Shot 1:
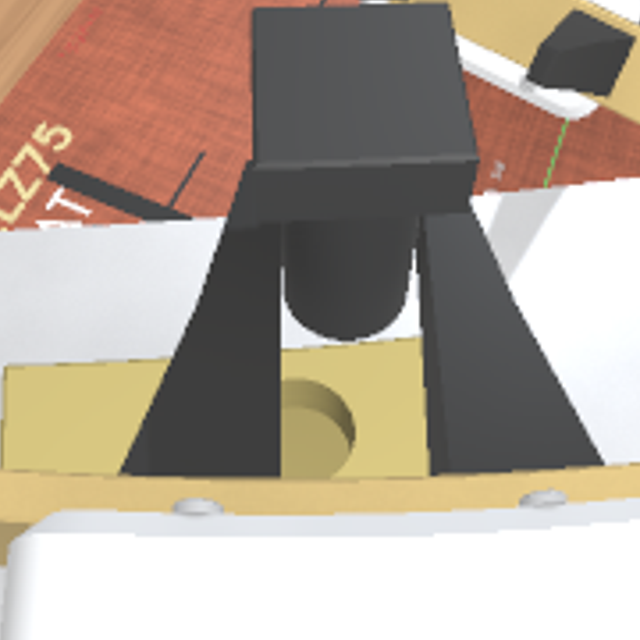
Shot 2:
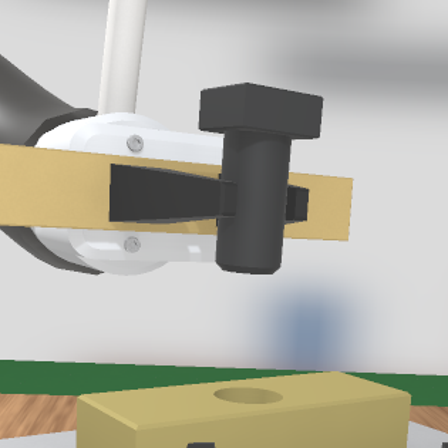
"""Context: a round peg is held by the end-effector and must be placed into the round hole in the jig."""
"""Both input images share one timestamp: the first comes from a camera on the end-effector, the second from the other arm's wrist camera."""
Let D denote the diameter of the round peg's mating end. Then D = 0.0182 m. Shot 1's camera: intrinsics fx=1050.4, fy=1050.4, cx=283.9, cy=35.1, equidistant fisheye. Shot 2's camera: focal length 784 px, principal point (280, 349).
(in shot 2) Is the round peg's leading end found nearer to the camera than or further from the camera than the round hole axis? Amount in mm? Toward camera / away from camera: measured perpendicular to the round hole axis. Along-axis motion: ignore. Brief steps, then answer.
Shot 2: lower end at (247, 271), round hole at (248, 395)
Shot 1: lower end at (344, 292), round hole at (295, 431)
Let g be the gap along the axis, d the offset away from shot 2's camera, and s the offset to the right in shot 2
s ≈ -2.3 mm
In shot 2 it looks 34.0 mm out along the axis: 0.97 g + 0.23 d = 34.0
In shot 1 it looks 20.6 mm out along the axis: 0.36 g - 0.82 d + 0.44 s = 20.6
Solving: g = 37.4 mm, d = -9.9 mm
So: nearer, 9.9 mm
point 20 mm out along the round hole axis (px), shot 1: (296, 386)
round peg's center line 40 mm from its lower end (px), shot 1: (356, 120)
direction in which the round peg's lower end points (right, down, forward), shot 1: [0.01, 0.69, 0.72]
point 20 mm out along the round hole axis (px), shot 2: (252, 328)
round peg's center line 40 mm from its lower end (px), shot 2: (259, 122)
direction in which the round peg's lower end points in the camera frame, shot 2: [-0.08, 0.98, 0.18]
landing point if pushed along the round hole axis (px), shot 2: (240, 402)
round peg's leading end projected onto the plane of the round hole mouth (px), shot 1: (334, 393)
